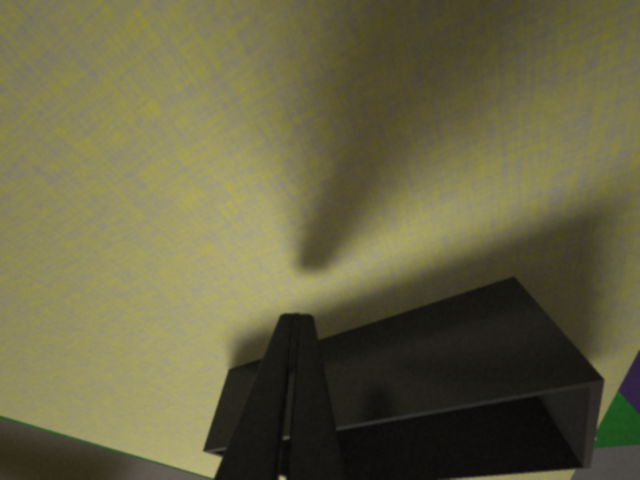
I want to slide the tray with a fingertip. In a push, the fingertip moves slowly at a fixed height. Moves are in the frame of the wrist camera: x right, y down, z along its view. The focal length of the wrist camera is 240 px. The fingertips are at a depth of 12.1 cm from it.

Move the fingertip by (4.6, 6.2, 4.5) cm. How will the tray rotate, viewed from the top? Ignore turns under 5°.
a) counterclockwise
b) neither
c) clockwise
b

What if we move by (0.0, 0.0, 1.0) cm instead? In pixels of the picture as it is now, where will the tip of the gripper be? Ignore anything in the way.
(299, 311)

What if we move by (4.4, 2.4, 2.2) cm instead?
(374, 345)
